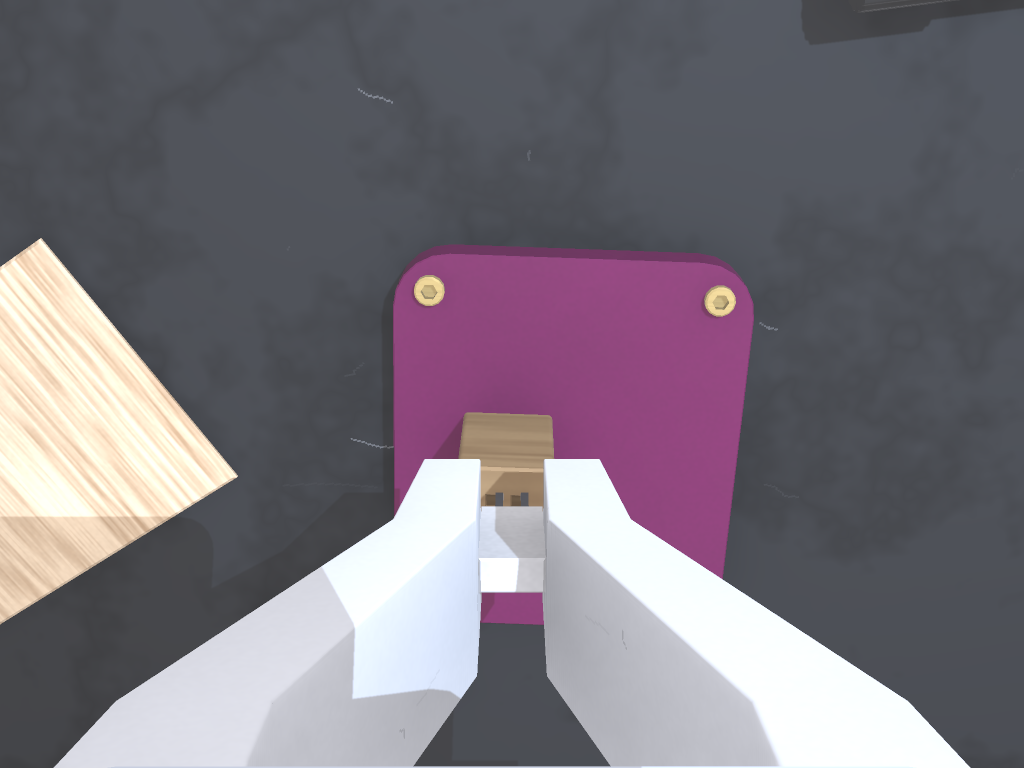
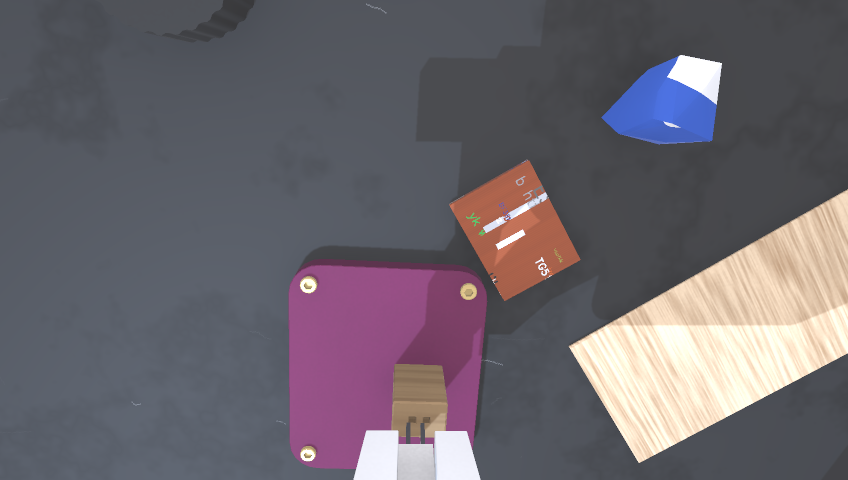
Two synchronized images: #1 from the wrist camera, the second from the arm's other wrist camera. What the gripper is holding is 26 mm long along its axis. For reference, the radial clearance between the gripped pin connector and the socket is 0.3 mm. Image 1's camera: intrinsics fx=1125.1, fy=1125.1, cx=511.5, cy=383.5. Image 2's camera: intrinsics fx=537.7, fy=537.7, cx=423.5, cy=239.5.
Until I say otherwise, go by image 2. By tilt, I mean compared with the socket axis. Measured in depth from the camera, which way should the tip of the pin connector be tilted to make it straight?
Away from the camera

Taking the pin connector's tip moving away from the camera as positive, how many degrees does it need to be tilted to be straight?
6°

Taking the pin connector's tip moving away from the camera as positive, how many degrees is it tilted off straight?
-6°

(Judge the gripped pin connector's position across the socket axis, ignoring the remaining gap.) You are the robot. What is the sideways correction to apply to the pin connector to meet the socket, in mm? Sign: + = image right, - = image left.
+1 mm

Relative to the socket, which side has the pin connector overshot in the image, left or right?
Left

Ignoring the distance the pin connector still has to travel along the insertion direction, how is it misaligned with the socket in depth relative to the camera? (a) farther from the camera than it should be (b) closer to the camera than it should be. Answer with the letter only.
a
